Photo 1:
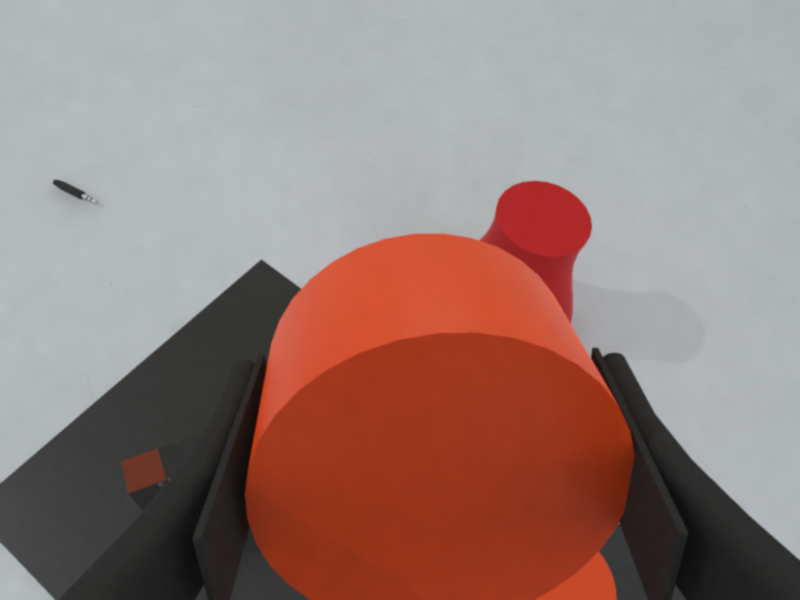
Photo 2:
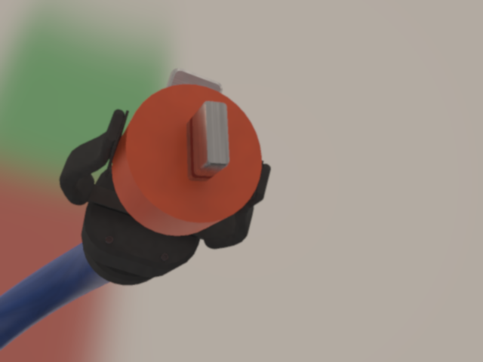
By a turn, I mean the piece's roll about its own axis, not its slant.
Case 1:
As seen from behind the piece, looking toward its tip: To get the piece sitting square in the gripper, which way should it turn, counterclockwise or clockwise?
counterclockwise
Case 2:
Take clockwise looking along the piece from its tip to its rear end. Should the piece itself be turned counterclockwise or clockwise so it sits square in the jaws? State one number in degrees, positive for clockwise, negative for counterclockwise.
18.3
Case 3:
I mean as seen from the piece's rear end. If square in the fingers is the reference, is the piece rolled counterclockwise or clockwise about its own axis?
clockwise
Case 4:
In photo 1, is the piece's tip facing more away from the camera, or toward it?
away
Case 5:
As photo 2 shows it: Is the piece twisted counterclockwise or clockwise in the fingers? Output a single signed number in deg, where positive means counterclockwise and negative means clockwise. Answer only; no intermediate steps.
18.3
